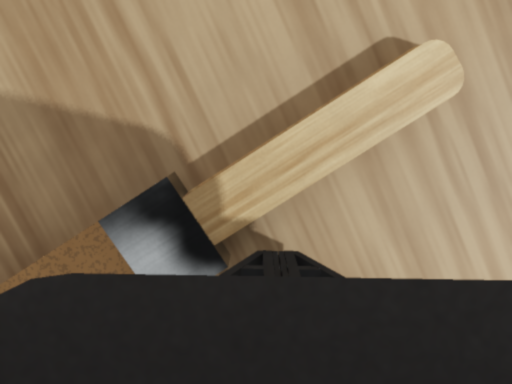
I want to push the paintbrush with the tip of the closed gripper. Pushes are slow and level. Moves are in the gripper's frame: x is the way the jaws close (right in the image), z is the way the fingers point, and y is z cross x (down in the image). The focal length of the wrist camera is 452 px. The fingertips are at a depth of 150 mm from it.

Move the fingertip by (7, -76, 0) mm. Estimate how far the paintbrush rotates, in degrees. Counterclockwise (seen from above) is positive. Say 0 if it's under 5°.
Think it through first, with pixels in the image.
The push goes from (277, 268) to (307, 30).
In the image, it goes mostly up.
The center of mass is at (200, 218).
The push's line passes right of the center of mass.
Pushing up, right of the center of mass, turns it counterclockwise.
Answer: 27
